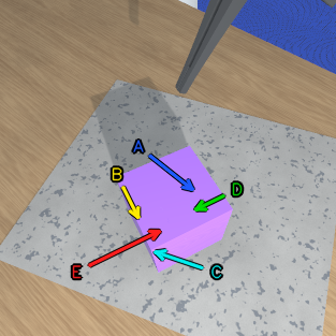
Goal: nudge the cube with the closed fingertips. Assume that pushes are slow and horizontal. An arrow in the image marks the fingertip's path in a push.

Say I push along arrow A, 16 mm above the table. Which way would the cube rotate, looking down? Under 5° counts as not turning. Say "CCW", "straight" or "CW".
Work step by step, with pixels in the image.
The push goes from (150, 155) to (192, 189).
In the image, it goes mostly right.
The center of mass is at (173, 211). Projected to the push's height, it's at (174, 218).
The push's line passes above the center of mass.
Pushing right, above the center of mass, turns it clockwise.
Answer: CW
